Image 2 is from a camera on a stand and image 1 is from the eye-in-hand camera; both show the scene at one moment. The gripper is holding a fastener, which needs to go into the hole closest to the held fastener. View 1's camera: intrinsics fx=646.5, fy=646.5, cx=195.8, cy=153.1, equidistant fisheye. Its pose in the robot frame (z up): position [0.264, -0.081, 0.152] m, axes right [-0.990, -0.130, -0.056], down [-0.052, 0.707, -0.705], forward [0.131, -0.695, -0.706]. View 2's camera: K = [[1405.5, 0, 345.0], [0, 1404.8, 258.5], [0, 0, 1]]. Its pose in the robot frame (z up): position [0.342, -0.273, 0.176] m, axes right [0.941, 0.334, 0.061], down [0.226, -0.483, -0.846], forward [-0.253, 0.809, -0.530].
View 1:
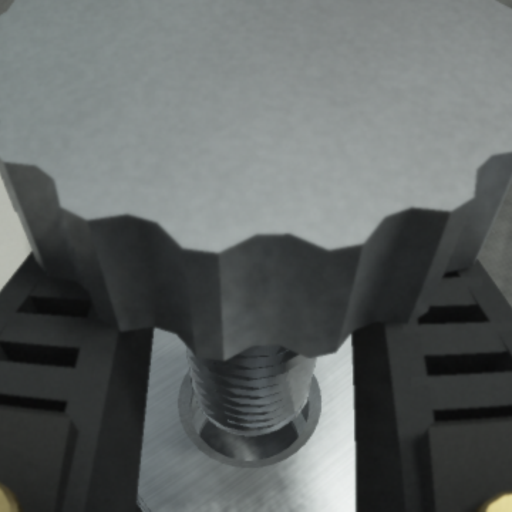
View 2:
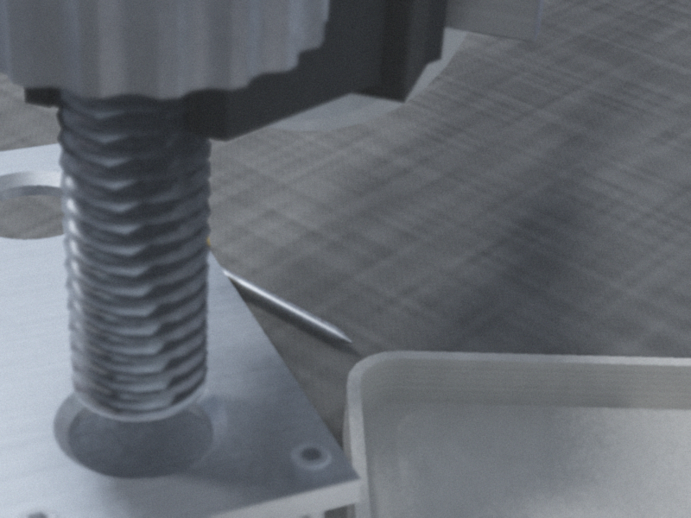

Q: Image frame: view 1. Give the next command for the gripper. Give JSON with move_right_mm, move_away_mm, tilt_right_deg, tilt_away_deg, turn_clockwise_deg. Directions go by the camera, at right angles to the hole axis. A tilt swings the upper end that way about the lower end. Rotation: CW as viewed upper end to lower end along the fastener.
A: {"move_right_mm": 0.0, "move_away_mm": 0.0, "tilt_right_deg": 0, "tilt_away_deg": 0, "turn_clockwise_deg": 0}
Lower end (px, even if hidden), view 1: [250, 383]
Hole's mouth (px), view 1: [249, 400]
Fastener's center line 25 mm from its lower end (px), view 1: [252, 307]
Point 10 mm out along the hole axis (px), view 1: [250, 377]
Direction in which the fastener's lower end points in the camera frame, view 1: [0.06, 0.70, 0.71]
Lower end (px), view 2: [139, 382]
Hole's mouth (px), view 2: [140, 422]
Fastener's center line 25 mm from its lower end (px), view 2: [137, 234]
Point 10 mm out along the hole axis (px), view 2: [139, 367]
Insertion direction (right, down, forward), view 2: [-0.06, 0.85, 0.53]
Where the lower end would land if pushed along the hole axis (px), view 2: [140, 422]
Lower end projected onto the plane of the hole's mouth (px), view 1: [249, 400]
